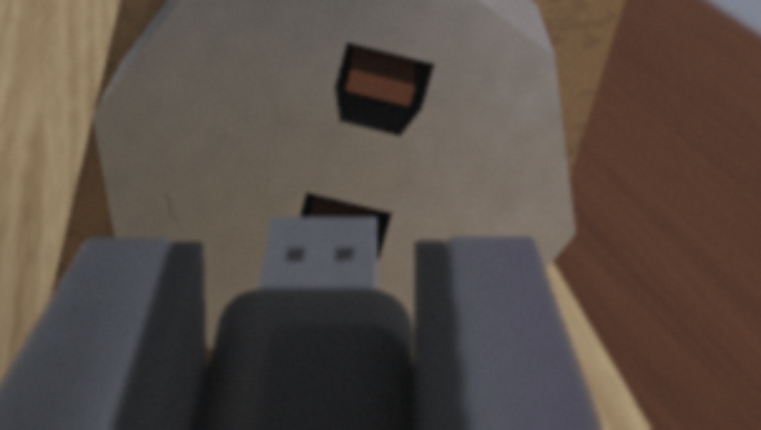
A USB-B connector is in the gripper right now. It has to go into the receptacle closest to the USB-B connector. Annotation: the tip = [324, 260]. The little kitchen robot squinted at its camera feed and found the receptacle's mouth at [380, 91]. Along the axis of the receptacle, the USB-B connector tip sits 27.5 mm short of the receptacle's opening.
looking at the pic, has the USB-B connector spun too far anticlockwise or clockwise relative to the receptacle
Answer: anticlockwise

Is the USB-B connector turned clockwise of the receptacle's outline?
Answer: No.

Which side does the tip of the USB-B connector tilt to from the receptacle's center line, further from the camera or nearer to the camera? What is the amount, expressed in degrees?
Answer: 0°

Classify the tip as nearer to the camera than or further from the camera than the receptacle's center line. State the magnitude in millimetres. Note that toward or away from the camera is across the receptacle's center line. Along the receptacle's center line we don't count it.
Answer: further, 3 mm

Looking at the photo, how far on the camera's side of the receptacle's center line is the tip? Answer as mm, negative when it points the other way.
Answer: -3
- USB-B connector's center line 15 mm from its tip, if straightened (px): [313, 379]
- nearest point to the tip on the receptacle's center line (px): [378, 232]
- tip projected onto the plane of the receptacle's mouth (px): [338, 113]
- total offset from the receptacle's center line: 5 mm
